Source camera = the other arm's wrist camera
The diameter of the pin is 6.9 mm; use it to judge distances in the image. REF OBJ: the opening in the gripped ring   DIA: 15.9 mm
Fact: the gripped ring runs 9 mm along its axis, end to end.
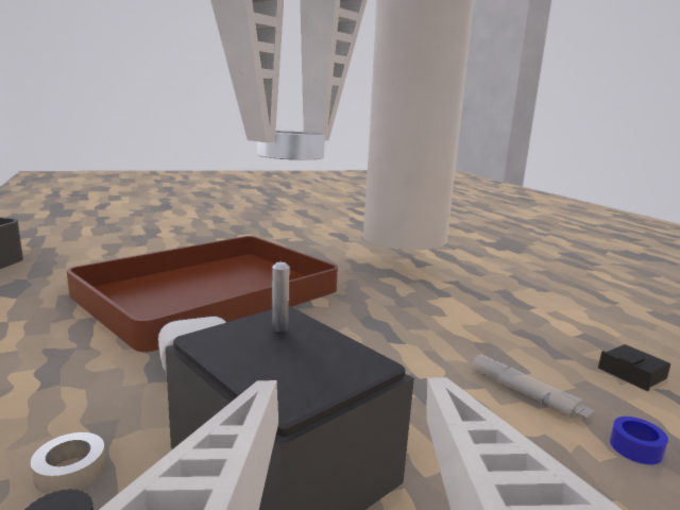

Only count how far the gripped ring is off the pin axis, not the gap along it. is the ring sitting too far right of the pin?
yes
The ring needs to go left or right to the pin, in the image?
Left
